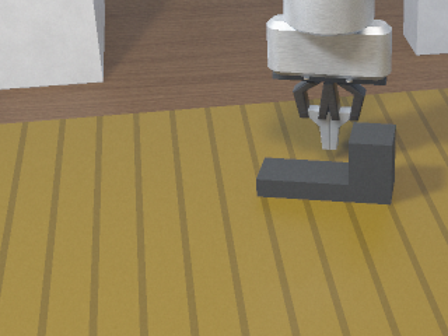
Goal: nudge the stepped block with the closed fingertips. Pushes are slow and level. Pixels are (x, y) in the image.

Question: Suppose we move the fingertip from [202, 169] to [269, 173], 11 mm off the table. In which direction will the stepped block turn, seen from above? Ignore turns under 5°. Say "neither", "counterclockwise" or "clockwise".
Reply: neither
